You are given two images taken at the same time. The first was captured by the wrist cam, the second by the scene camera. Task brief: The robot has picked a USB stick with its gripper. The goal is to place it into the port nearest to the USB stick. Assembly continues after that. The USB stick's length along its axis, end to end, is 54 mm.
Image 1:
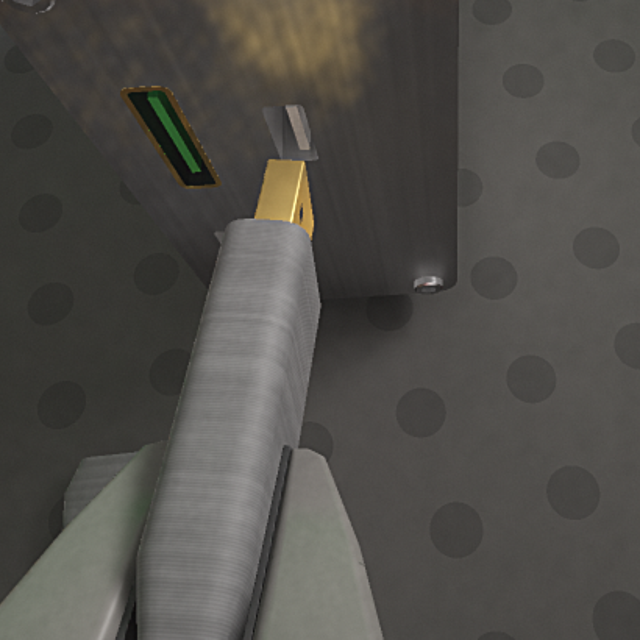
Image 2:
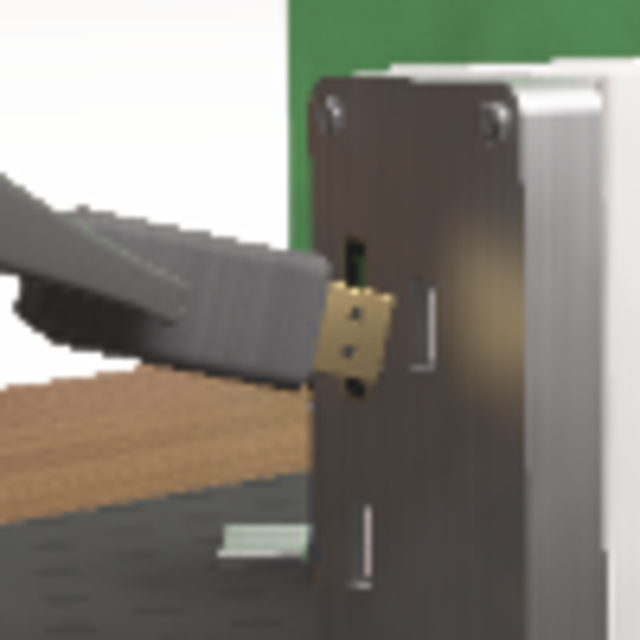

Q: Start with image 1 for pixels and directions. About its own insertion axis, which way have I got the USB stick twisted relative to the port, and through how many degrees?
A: Clockwise, through 3 degrees.
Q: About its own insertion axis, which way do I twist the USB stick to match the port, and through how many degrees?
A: Counterclockwise, through 3 degrees.
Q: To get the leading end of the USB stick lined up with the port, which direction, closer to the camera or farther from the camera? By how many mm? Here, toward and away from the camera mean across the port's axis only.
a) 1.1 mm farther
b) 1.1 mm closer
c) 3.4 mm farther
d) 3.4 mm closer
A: b
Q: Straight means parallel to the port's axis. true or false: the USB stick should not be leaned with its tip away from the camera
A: true
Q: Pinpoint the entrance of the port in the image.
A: (291,135)
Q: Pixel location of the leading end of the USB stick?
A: (292,192)
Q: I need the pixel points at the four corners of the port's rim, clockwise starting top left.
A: (260,107), (302,104), (319,159), (282,162)
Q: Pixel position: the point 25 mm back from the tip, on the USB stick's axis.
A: (256,364)
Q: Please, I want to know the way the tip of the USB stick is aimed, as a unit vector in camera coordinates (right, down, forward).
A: [0.06, -0.80, 0.59]
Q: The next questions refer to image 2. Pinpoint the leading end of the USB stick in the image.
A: (377,337)
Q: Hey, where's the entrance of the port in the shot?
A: (423,325)
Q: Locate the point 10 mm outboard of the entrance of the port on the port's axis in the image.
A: (365,331)
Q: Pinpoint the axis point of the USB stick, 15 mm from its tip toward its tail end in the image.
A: (285,319)
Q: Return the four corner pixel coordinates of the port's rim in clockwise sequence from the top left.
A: (410,279), (434,281), (435,373), (412,370)
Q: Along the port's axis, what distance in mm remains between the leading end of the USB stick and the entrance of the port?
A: 7.9 mm
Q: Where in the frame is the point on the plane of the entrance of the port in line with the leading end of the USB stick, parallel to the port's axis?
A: (423,333)
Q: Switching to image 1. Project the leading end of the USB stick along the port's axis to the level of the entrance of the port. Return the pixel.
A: (293,139)
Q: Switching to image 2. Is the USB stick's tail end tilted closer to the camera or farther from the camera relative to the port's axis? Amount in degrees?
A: 4° farther
